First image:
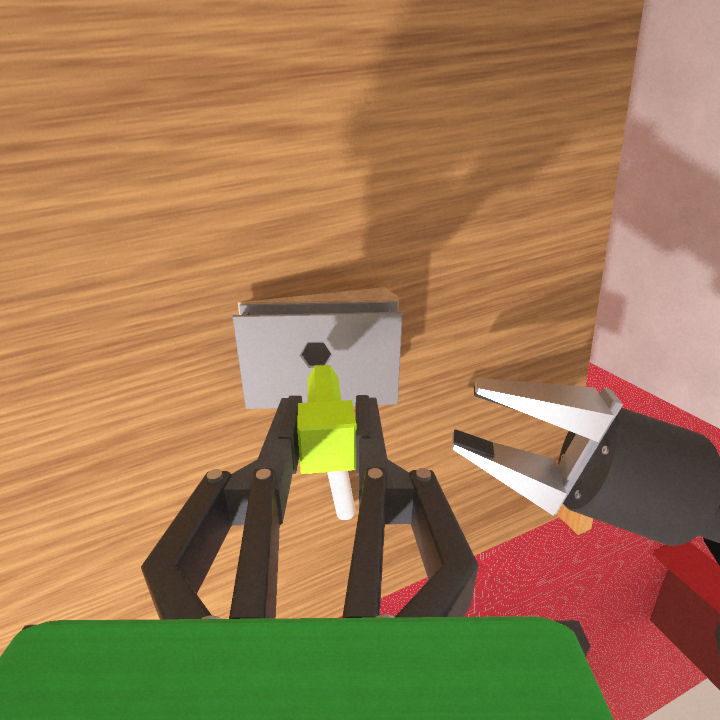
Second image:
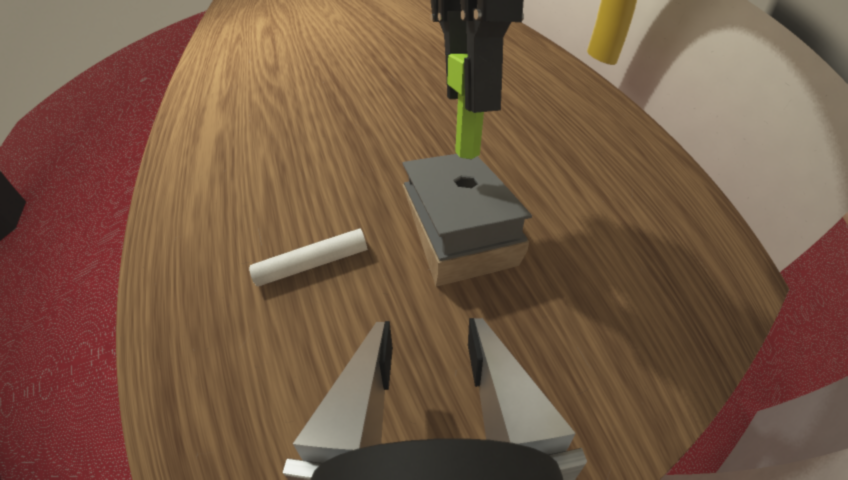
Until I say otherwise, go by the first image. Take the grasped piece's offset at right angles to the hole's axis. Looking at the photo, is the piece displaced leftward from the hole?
No
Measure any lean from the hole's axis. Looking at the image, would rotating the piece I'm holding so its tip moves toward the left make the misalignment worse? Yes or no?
Yes
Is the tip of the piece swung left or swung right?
It's swung left.
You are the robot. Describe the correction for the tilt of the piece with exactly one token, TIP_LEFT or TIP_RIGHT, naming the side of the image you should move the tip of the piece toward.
TIP_RIGHT
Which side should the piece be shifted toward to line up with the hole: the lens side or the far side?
the lens side
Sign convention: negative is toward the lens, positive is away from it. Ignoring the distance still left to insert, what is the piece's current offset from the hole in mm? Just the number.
1.3
